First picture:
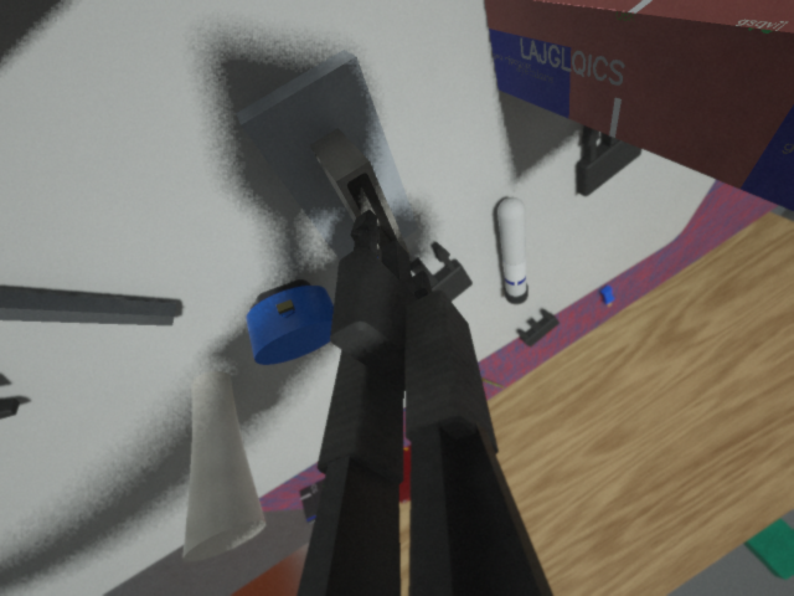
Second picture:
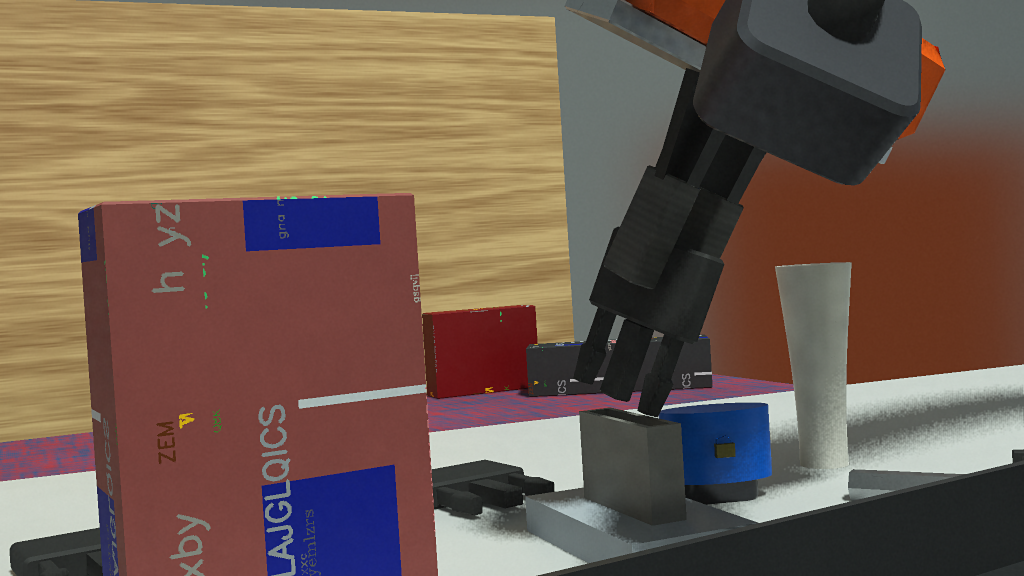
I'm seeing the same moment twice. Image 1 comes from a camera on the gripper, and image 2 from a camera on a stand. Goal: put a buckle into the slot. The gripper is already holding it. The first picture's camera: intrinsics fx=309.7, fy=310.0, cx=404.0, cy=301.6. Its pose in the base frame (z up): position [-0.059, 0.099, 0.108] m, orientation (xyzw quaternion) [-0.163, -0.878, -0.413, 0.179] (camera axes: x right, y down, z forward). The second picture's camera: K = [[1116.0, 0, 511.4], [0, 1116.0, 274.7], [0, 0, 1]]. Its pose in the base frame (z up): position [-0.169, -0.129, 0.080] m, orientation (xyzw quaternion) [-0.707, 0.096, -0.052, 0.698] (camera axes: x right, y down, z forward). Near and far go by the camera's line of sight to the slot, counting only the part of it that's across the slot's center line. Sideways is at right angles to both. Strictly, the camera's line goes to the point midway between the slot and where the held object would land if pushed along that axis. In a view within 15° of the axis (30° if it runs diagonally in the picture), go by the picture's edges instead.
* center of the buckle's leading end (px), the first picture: [395, 250]
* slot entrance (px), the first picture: [380, 227]
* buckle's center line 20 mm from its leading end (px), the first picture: [399, 295]
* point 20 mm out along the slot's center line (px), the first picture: [411, 267]
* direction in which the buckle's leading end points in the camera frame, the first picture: [-0.08, -0.71, 0.70]
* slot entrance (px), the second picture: [627, 417]
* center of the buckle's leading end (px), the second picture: [613, 397]
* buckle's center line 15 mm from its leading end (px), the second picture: [632, 345]
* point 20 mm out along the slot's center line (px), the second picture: [622, 342]
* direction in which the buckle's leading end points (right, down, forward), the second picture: [-0.32, 0.95, 0.05]
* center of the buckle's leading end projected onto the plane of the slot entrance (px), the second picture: [615, 414]
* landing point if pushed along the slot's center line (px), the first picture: [388, 241]
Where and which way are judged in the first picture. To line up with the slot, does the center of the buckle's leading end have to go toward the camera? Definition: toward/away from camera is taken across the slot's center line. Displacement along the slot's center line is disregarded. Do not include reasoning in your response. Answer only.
yes
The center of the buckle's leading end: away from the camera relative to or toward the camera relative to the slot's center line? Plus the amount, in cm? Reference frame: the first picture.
0.65 cm away
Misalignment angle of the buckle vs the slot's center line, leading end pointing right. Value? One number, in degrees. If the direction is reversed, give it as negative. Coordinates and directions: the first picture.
18.1
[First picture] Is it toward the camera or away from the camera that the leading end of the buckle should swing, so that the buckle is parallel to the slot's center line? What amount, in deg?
13.6 degrees toward
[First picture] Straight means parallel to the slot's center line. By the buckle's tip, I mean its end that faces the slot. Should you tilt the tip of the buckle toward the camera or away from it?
toward
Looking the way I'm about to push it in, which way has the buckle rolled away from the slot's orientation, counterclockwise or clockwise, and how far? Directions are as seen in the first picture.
Counterclockwise, 15.0°.
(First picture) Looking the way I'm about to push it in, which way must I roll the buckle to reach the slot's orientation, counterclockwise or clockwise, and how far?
Clockwise, 15.0°.
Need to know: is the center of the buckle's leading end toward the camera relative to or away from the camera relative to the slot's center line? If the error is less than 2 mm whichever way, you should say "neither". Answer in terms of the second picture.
away
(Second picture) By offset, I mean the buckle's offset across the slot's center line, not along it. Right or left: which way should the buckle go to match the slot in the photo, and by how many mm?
Right, 3.2 mm
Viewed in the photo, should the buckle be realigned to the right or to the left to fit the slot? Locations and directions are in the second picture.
Right
